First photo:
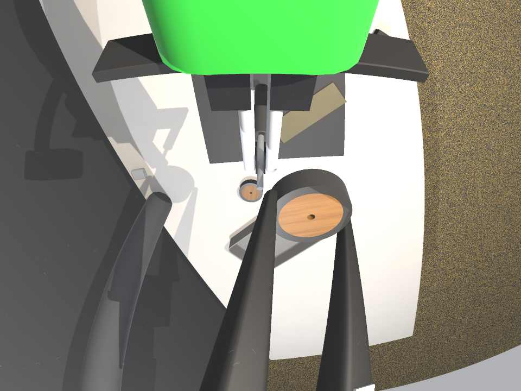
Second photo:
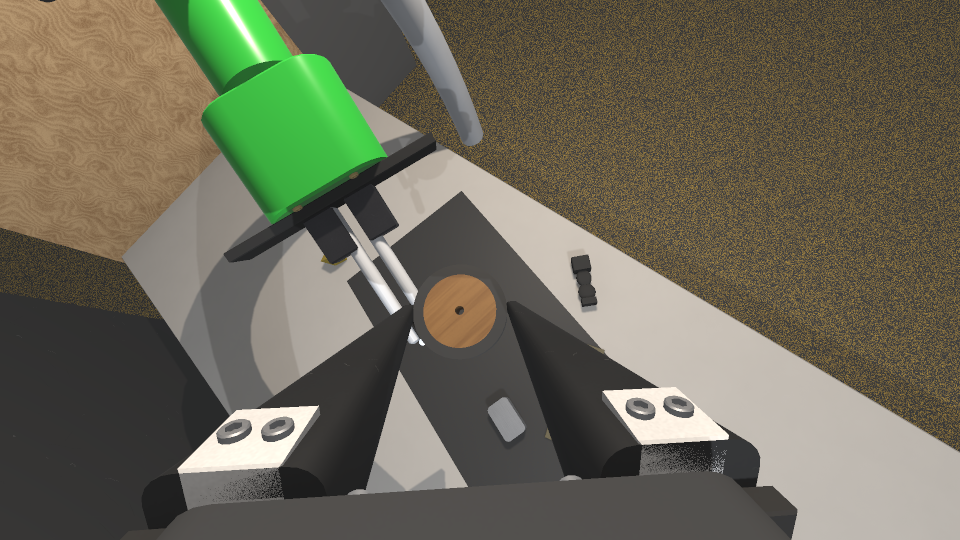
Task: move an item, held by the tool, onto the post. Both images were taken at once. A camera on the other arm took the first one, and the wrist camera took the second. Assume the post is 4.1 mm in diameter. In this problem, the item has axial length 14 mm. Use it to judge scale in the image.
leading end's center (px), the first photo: (307,198)
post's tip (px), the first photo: (260,188)
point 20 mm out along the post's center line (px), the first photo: (259,219)
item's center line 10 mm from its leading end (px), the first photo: (310,211)
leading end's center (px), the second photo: (463,313)
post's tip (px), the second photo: (422,341)
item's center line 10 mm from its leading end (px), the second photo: (460,311)
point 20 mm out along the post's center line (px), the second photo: (418,352)
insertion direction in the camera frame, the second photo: [-0.06, -0.06, 1.00]
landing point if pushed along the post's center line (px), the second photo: (463,310)
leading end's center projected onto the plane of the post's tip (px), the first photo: (307,186)
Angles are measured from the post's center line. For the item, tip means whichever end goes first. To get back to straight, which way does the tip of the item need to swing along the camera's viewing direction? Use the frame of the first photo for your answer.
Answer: Toward the camera
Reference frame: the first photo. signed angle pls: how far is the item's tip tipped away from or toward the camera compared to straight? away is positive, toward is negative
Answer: +18°
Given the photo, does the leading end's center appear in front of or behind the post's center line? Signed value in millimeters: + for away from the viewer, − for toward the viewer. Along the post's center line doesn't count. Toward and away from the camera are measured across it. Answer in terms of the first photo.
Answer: -0.8
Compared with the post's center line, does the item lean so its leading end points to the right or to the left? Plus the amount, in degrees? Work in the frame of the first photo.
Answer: 3° left
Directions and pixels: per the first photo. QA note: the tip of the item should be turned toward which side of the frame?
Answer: Right
